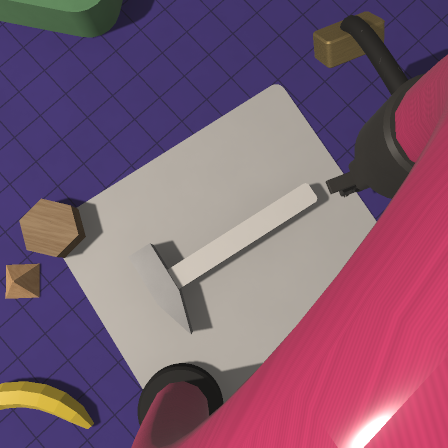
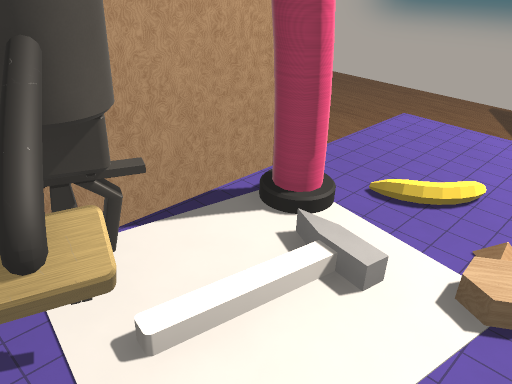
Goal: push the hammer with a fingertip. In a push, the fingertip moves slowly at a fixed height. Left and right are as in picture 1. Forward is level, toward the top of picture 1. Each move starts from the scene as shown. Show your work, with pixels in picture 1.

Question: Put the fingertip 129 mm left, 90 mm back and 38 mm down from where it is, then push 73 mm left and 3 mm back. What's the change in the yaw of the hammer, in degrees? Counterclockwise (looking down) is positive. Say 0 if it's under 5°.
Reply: Center of mass: (169, 278)
Path: (227, 275) to (161, 278)
Looking along the push, its line passes 1 mm right of the center of mass.
The fingertip meets that side 60° from head-on, so it slides along it, and the force ends up right of the center of mass.
That turns it counterclockwise.
Answer: 15

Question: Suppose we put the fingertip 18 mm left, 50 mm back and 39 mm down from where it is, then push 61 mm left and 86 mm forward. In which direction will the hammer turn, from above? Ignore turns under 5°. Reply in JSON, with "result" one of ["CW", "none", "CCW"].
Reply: Center of mass: (169, 278)
Path: (327, 238) to (271, 163)
Looking along the push, its line passes 167 mm right of the center of mass.
Pushing on the right turns it counterclockwise.
Answer: {"result": "CCW"}

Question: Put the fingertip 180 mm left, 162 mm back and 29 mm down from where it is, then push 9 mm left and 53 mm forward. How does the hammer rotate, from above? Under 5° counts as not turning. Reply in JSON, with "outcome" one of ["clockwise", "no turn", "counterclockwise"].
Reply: Center of mass: (169, 278)
Path: (179, 343) to (172, 292)
Looking along the push, its line passes 1 mm right of the center of mass.
The fingertip meets that side 50° from head-on, so it slides along it, and the force ends up right of the center of mass.
That turns it counterclockwise.
Answer: {"outcome": "counterclockwise"}

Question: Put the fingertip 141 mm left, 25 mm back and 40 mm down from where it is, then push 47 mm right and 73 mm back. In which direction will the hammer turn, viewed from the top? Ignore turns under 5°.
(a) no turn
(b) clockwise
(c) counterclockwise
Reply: Center of mass: (169, 278)
Path: (216, 216) to (258, 282)
Looking along the push, its line passes 80 mm left of the center of mass.
Pushing on the left turns it clockwise.
Answer: b

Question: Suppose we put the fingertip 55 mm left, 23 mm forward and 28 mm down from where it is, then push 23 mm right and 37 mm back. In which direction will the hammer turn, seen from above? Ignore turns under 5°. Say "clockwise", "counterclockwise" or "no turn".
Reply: Center of mass: (169, 278)
Path: (294, 172) to (315, 205)
Looking along the push, its line passes 178 mm left of the center of mass.
Pushing on the left turns it clockwise.
Answer: clockwise

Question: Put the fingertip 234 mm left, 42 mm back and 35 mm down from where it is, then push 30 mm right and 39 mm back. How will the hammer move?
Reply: Center of mass: (169, 278)
Path: (133, 231) to (159, 266)
Looking along the push, its line passes 2 mm right of the center of mass.
That leaves almost no lever to turn it.
Answer: It slides along with almost no turn.
